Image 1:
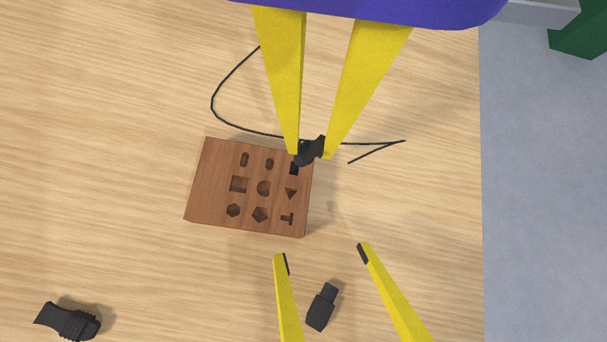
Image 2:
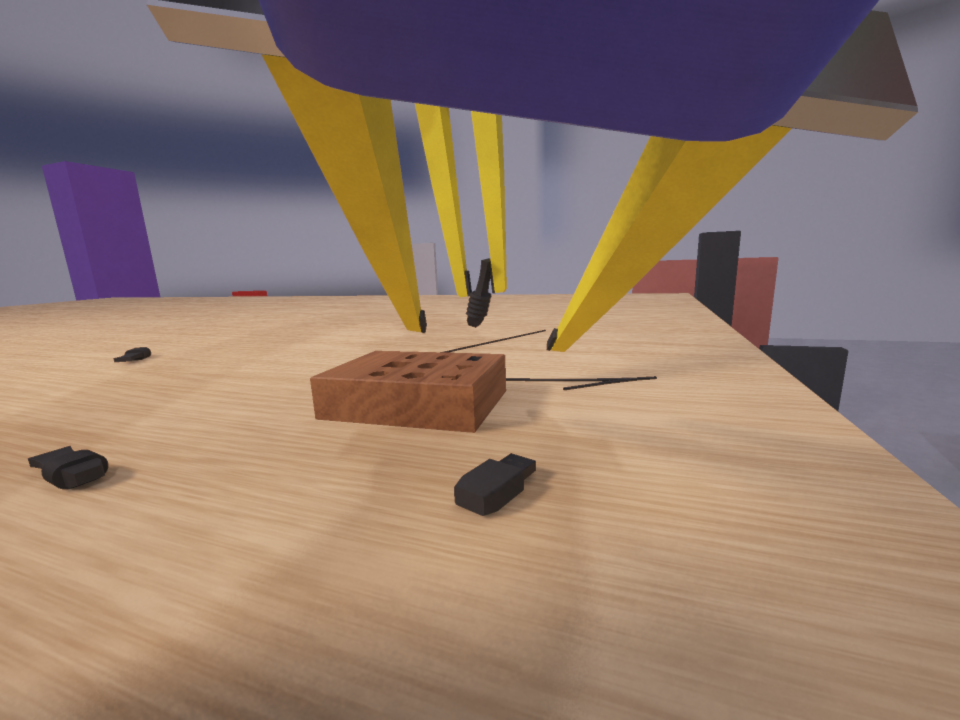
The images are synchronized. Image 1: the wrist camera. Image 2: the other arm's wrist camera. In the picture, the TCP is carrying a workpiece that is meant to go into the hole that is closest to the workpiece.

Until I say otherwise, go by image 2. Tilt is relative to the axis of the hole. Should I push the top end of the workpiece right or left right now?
Left
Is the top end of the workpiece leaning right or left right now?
Right
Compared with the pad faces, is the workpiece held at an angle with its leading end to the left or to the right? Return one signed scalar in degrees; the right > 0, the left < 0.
-22
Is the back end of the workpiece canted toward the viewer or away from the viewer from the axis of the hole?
toward
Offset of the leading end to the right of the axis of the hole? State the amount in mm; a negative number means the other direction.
0.8
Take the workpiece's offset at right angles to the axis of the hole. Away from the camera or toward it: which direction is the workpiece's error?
Away from the camera.
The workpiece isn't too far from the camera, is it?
Yes, it is.
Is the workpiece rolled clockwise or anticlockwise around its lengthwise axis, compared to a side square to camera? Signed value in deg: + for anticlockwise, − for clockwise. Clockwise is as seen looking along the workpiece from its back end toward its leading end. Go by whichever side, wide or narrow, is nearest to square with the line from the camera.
-17
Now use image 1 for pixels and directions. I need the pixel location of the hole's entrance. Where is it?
(294,168)
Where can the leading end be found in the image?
(297,157)
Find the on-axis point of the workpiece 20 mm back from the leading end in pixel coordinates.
(308,152)
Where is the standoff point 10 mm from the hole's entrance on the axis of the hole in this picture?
(295,164)
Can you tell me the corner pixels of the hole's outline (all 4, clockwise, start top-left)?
(291,160), (299,162), (297,175), (288,174)
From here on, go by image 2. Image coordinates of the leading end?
(474,325)
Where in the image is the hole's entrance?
(474,358)
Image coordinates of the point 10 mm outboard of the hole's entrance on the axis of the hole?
(473,342)
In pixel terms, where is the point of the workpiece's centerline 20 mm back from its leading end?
(481,293)
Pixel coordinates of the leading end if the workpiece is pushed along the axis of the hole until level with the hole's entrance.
(475,357)
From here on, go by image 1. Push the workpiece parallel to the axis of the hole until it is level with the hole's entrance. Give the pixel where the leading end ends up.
(295,165)
